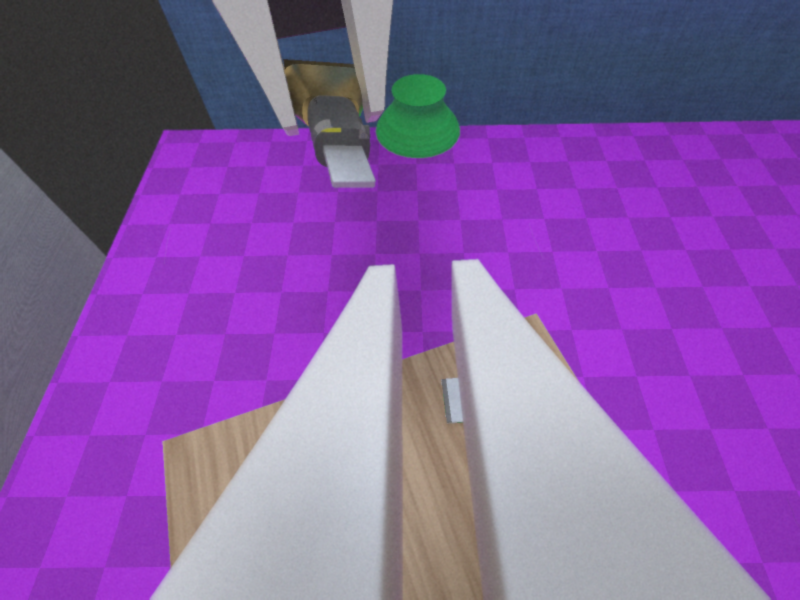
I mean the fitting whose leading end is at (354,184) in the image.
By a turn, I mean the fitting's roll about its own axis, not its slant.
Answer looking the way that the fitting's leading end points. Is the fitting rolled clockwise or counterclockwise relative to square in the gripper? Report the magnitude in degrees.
Counterclockwise, 12 degrees
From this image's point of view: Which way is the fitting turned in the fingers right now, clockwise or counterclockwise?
Clockwise
